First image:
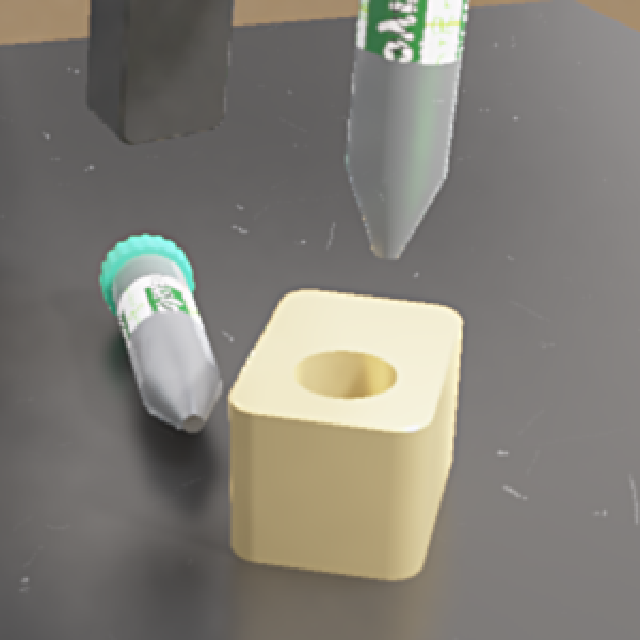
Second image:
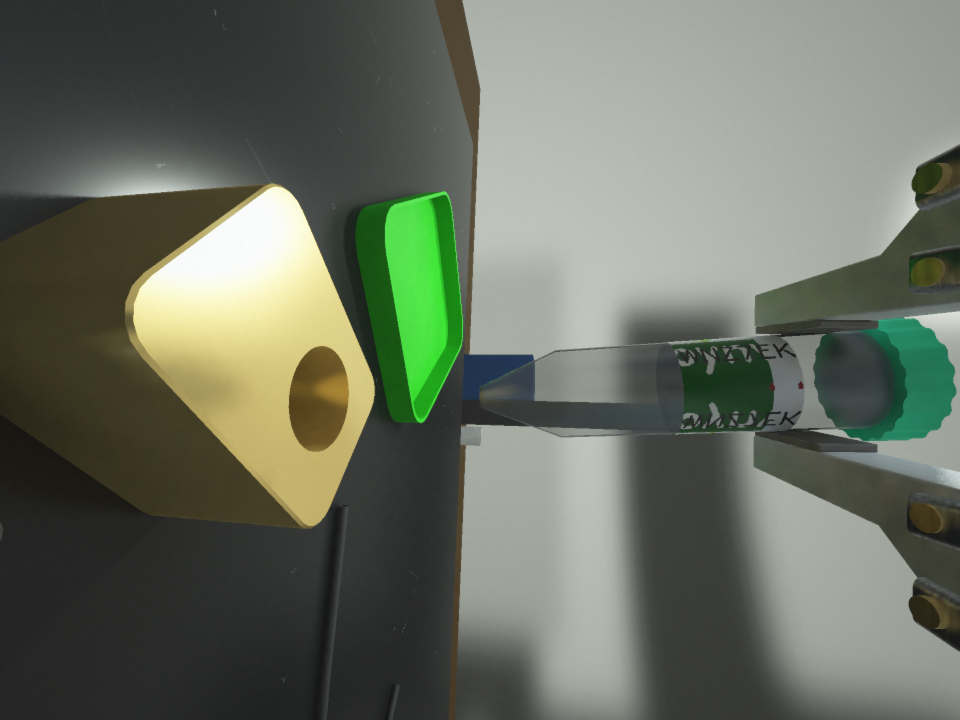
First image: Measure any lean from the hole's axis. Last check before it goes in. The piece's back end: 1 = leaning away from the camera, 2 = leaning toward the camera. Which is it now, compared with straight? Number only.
1

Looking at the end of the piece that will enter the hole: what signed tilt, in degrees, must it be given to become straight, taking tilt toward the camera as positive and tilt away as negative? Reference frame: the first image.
-2.3°

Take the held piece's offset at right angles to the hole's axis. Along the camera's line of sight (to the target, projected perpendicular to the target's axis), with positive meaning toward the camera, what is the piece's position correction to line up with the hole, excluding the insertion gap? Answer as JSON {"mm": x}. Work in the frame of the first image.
{"mm": -13}

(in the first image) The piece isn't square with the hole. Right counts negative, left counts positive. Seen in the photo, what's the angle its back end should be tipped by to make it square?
3.3°

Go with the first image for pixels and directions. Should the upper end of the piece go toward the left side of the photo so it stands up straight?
Yes

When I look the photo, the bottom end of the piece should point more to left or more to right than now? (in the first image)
right

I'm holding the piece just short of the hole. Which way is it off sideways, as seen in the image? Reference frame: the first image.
Right.
